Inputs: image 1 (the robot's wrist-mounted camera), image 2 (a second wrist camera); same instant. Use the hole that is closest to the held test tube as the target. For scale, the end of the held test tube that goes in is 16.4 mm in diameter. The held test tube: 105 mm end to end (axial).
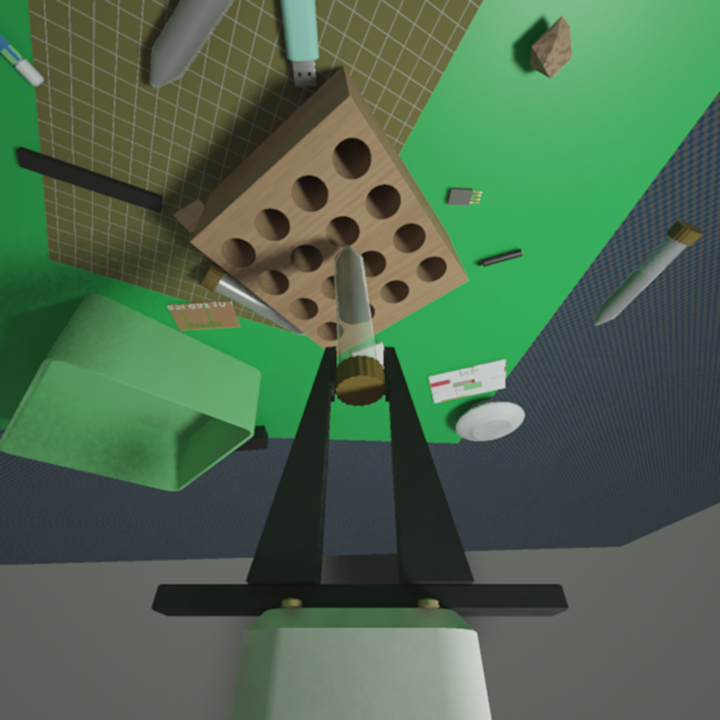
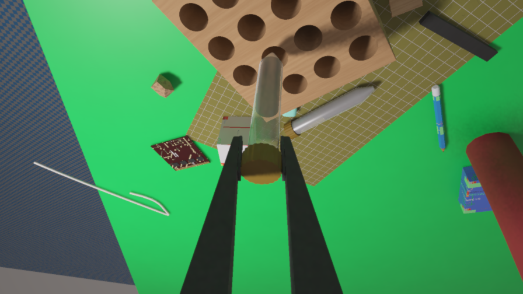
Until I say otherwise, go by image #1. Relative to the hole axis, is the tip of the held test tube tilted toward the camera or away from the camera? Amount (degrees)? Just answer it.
0°
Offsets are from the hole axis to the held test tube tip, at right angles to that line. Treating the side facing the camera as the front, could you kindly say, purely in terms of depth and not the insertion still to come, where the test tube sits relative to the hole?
Behind it
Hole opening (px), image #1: [342, 232]
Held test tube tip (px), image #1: [346, 248]
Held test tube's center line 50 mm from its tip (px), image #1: [352, 302]
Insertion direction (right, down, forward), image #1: [-0.08, -0.74, 0.67]
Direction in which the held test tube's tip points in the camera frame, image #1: [-0.08, -0.74, 0.67]
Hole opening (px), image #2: [274, 58]
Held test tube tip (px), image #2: [272, 55]
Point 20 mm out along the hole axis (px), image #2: [273, 73]
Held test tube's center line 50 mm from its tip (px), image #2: [267, 100]
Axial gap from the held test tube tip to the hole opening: 6.6 mm
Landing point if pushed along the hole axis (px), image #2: [272, 50]
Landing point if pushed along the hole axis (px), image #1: [346, 242]
